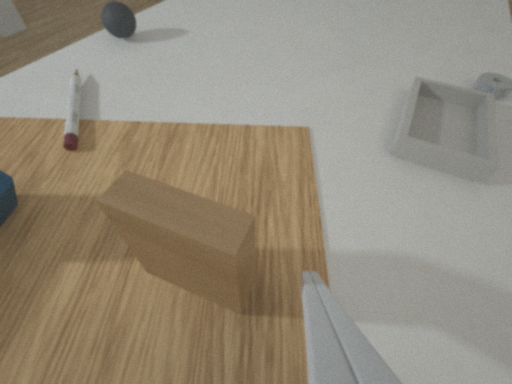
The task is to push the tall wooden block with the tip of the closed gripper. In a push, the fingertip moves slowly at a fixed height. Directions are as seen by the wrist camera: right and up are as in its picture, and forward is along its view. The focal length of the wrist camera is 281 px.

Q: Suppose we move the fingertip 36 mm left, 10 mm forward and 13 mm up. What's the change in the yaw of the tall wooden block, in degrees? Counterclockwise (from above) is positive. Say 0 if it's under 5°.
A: 7

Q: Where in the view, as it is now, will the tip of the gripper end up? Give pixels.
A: (234, 249)

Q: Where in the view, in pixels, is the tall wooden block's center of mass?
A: (189, 249)

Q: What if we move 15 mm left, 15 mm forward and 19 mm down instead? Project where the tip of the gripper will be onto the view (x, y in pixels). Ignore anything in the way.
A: (275, 306)

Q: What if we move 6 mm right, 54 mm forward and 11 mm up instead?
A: (301, 239)

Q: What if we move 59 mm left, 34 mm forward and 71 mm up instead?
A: (200, 145)

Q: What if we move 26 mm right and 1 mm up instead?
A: (362, 279)

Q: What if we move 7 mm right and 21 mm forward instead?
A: (313, 268)
